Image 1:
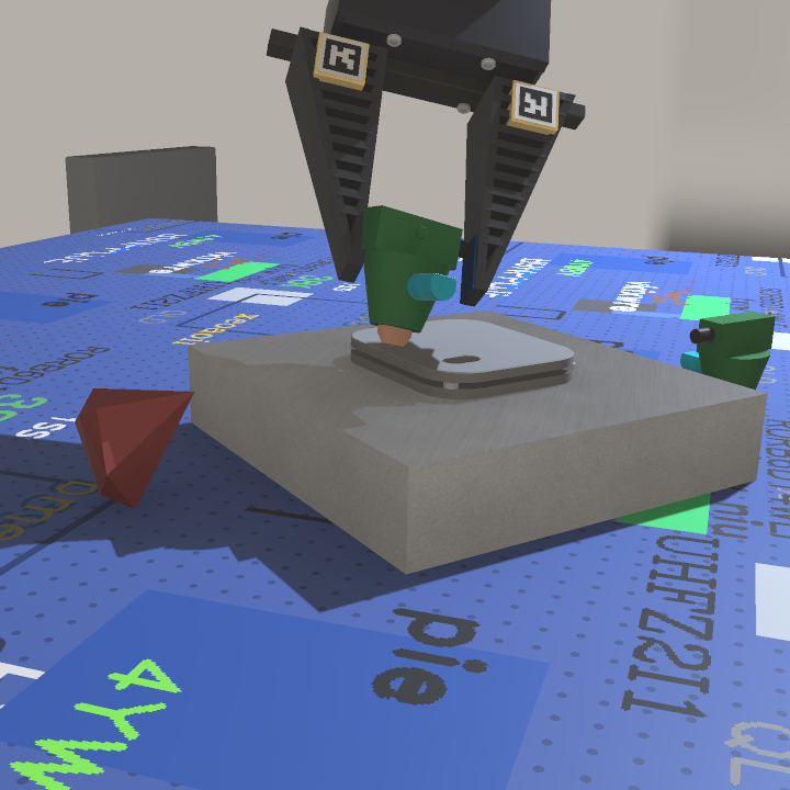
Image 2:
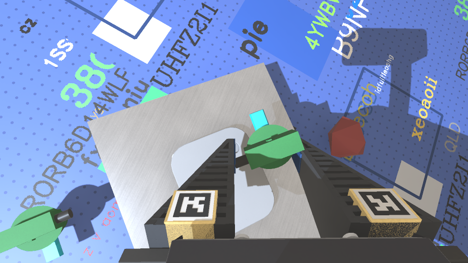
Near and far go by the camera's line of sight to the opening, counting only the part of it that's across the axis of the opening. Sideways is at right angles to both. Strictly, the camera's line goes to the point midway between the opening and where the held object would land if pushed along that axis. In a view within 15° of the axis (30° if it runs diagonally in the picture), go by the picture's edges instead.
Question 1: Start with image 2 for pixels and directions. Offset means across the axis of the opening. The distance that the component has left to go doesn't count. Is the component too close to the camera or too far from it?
Too far
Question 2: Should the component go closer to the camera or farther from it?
Closer
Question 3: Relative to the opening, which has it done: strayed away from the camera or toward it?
away
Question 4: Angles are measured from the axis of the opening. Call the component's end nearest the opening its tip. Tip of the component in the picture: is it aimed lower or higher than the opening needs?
higher
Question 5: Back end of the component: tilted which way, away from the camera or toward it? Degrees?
Toward the camera, 17°
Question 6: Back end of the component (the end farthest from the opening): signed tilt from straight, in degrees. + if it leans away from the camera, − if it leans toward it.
-17°
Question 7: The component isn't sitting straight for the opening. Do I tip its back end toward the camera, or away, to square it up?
Away
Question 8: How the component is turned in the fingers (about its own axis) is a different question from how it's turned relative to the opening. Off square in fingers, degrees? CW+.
-21°
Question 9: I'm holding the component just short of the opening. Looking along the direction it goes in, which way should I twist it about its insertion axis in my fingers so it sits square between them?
Clockwise
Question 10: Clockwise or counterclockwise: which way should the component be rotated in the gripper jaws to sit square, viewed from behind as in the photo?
Clockwise
